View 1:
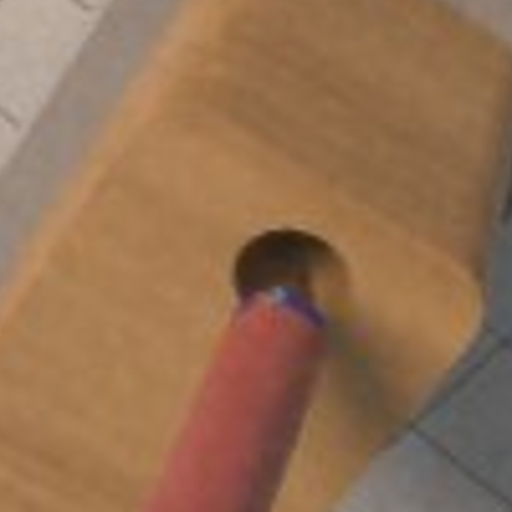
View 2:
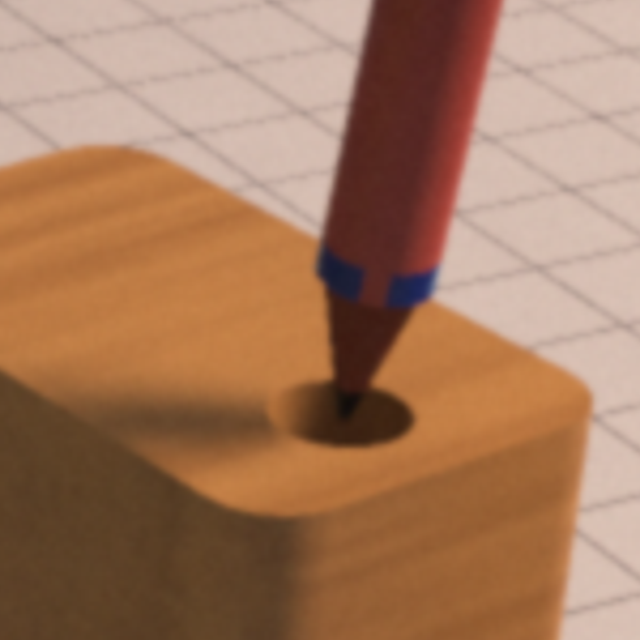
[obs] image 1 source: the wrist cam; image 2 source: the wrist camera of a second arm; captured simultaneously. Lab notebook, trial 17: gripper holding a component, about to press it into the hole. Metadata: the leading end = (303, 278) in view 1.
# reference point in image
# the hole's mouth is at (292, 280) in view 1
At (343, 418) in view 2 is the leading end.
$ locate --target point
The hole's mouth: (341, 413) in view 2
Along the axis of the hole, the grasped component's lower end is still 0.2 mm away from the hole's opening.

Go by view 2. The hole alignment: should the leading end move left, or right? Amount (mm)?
0 mm
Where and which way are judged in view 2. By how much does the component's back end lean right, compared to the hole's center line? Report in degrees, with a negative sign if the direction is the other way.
6
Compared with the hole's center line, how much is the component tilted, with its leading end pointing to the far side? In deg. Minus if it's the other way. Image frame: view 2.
2
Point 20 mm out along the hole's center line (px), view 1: (248, 411)
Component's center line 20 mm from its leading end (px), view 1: (259, 385)
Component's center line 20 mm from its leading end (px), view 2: (400, 165)
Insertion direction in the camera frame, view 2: [-0.03, 0.81, 0.58]
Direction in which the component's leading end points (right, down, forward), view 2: [-0.14, 0.78, 0.61]
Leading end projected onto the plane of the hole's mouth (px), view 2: (342, 420)
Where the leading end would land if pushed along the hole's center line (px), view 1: (303, 277)
